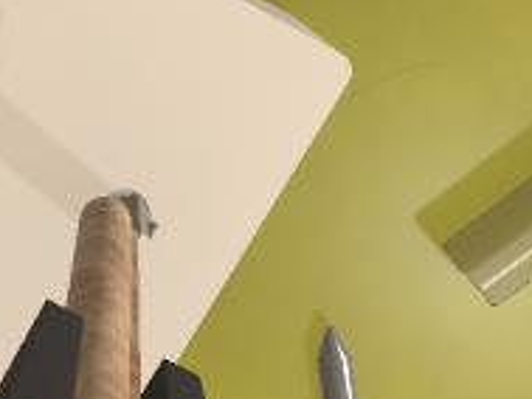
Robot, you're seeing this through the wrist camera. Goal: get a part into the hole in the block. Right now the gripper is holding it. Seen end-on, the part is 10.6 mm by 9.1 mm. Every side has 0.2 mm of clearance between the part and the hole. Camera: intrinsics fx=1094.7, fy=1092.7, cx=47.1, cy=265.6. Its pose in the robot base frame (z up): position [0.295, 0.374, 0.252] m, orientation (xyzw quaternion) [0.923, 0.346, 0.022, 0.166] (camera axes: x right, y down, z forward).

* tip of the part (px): (105, 220)
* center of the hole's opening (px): (121, 216)
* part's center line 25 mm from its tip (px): (101, 266)
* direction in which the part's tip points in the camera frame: [0.07, -0.33, 0.94]
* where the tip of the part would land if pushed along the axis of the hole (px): (105, 214)
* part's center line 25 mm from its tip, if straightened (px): (101, 265)

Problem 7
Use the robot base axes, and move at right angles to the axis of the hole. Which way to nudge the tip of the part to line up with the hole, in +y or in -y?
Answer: +y

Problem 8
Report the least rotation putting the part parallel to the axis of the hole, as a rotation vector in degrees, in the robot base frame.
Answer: [0, 0, 0]

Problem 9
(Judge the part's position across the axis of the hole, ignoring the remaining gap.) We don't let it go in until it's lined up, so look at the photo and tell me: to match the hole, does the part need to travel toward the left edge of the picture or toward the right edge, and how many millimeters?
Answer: Toward the right edge, 3.0 mm

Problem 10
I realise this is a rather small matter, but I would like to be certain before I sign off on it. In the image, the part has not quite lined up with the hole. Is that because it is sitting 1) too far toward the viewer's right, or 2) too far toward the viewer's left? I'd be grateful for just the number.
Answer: 2

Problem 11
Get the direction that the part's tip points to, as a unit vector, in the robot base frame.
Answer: [0.00, 0.00, -1.00]

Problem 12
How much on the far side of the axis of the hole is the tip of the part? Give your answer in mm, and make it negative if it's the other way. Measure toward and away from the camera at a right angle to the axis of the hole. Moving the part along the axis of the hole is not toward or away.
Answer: -0.1

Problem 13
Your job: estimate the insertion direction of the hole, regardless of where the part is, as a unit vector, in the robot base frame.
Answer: [0.00, 0.00, -1.00]
